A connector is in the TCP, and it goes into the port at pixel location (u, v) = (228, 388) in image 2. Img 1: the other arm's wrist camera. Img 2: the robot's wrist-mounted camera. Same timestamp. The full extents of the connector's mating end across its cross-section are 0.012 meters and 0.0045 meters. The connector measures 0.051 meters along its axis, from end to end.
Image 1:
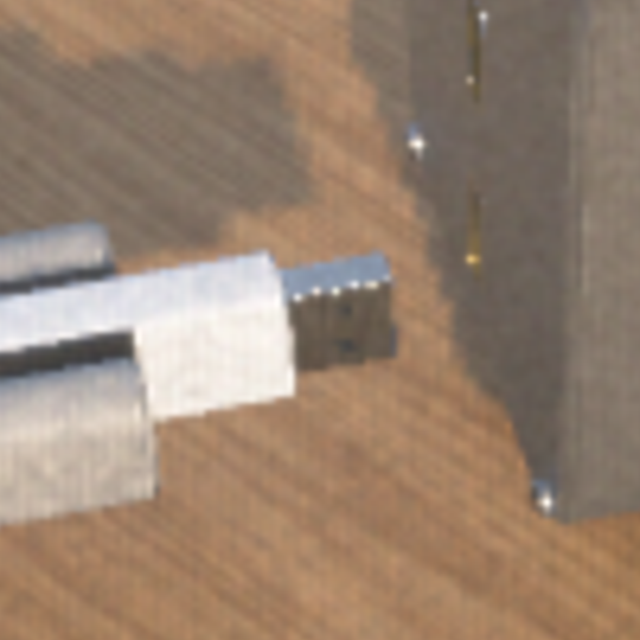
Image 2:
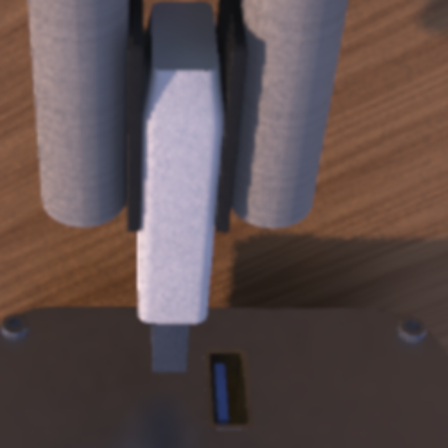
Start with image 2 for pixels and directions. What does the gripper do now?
Shift the connector 9 mm right and 1 mm away from the camera. Then slide it straight in.
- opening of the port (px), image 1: x=475, y=232
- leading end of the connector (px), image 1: x=390, y=305
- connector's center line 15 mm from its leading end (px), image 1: x=256, y=328
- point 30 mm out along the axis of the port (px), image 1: x=212, y=277
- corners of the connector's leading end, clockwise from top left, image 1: x=384, y=250, x=393, y=278, x=397, y=358, x=387, y=330
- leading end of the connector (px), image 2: x=168, y=336
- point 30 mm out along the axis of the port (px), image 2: x=245, y=247
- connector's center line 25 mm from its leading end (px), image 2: x=174, y=208
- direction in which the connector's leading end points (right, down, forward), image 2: [0.00, 0.70, 0.71]
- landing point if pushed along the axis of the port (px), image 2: x=165, y=388
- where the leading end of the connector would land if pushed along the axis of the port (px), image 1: x=495, y=286
